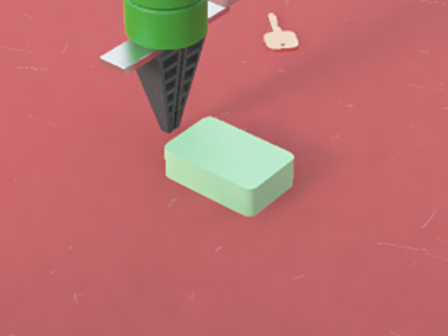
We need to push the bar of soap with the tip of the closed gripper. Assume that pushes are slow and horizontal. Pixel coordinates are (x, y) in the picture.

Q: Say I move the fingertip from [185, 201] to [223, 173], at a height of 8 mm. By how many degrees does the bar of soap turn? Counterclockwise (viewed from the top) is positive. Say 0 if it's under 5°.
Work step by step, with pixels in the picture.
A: In the picture, it goes mostly right.
The center of mass is at [228, 165]. Projected to the push's height, it's at [229, 169].
The push's line passes through the center of mass.
Pushing right, through the center of mass, slides it with almost no turn.
Answer: 0
